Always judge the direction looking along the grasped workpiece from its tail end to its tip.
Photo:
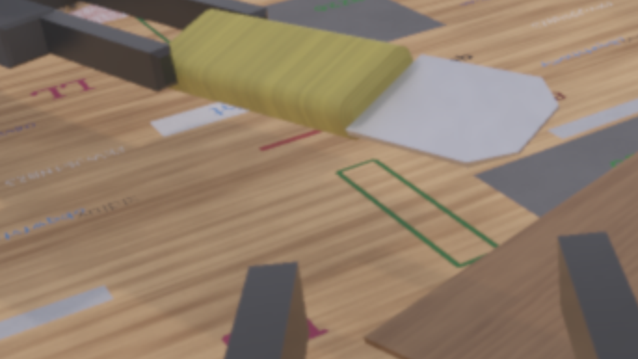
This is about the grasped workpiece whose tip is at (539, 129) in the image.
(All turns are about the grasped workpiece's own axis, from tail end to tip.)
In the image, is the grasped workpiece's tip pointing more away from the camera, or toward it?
Toward
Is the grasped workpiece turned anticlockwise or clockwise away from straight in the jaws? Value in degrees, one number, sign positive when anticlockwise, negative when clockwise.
-18
